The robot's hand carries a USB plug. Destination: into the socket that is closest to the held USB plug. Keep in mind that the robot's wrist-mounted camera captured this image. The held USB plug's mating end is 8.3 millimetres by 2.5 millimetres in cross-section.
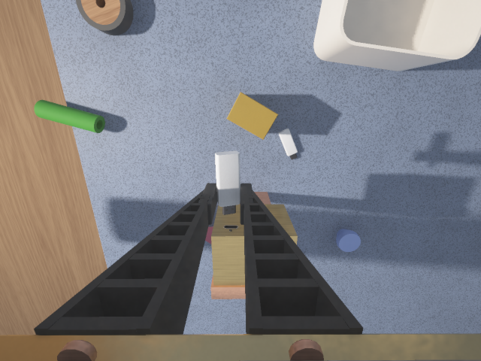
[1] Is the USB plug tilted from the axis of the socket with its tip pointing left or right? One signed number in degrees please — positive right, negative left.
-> +1
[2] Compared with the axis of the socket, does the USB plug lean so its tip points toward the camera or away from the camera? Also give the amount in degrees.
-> 2 deg away
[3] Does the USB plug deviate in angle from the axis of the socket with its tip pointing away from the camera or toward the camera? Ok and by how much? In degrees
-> 2 deg away
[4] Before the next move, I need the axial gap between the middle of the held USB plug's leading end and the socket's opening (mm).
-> 10.7
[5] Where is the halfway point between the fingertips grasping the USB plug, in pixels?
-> (229, 191)
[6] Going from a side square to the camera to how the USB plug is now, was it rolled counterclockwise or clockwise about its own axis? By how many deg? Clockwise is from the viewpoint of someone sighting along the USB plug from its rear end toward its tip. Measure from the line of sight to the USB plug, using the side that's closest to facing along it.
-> Can't tell exactly from this view: probably between 3 deg counterclockwise and 36 deg counterclockwise. A closer look or another angle would help.
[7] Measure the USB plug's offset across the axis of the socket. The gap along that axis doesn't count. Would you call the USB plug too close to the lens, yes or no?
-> Yes
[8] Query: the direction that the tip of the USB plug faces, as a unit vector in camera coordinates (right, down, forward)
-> [0.01, 0.94, 0.35]
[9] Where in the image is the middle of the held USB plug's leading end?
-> (229, 213)
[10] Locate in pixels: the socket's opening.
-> (230, 226)
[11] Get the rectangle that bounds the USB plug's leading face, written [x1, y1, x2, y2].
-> [222, 211, 235, 215]
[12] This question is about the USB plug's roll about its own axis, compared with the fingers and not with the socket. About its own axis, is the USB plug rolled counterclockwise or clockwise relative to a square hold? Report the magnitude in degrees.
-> Can't tell exactly from this view: somewhere between 8 deg clockwise and 26 deg counterclockwise. I'd look again from closer, or from another side.
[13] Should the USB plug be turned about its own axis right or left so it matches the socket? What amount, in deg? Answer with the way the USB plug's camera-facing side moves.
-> Can't tell exactly from this view: probably between 23 deg left and 11 deg right. I'd look again from closer, or from another side.
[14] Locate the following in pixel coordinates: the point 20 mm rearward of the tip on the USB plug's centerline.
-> (228, 183)
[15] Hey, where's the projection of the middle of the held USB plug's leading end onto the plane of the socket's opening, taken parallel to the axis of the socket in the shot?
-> (229, 228)
